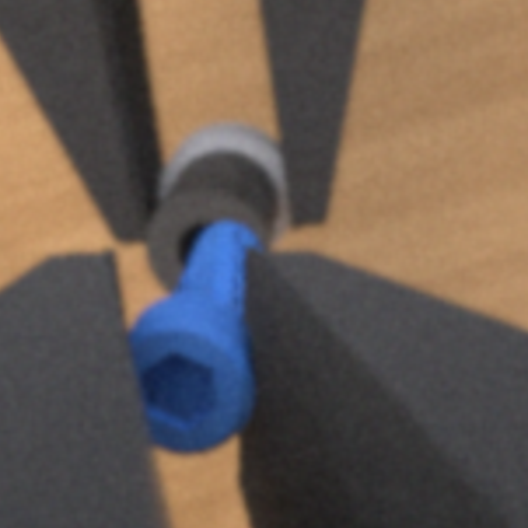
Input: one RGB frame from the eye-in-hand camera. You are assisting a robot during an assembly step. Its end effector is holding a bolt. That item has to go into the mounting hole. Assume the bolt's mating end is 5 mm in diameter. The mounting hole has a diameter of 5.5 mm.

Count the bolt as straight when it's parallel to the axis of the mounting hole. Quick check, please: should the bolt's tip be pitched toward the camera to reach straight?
Yes
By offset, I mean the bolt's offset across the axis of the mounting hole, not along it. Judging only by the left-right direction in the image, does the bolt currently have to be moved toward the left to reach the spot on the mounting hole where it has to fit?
Yes
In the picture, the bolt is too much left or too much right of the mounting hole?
Too much right
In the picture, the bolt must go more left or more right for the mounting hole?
More left
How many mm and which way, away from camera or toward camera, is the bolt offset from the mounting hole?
7.1 mm toward the camera.
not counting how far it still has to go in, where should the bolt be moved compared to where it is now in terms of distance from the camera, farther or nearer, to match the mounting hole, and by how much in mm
farther, 7.1 mm
